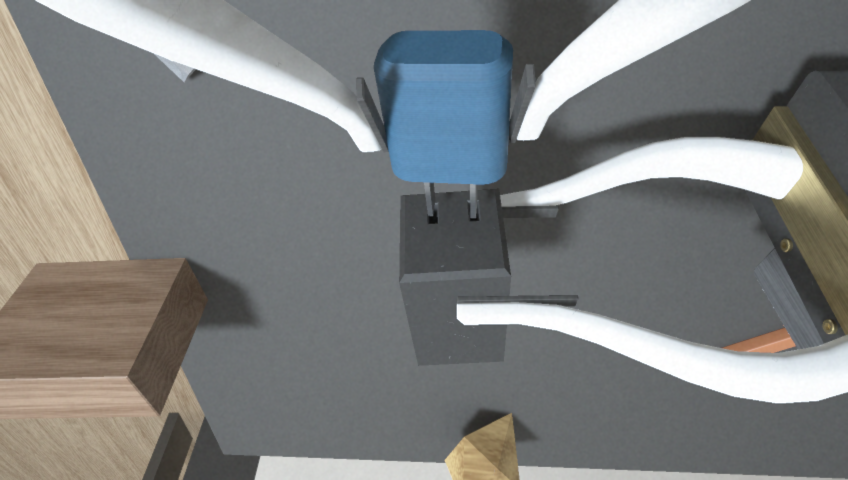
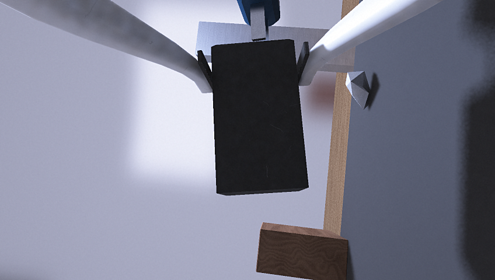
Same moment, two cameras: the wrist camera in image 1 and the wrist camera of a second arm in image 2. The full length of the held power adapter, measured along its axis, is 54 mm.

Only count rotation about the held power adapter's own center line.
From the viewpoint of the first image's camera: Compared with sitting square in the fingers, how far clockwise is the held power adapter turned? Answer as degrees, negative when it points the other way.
8.7
